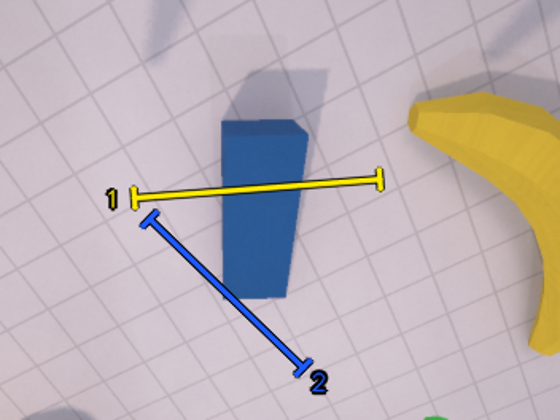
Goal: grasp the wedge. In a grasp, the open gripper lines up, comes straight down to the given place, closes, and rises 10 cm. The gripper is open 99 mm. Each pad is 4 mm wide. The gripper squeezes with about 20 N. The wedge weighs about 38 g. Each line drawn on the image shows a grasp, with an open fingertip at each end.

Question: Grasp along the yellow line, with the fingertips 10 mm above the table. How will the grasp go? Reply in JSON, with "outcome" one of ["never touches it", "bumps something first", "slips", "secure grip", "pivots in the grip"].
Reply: {"outcome": "secure grip"}
